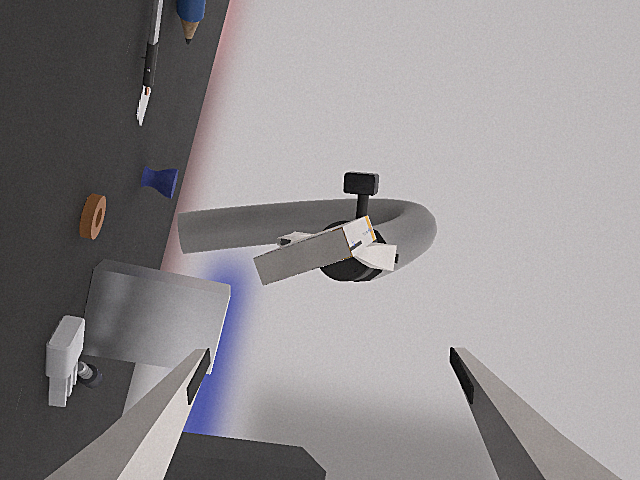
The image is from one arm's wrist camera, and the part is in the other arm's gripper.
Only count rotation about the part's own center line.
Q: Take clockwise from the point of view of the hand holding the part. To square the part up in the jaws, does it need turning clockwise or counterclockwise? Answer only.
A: counterclockwise
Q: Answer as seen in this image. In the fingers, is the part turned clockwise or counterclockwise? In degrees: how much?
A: 26° counterclockwise
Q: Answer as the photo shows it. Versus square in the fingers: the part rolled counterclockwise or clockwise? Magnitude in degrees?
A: 26° counterclockwise
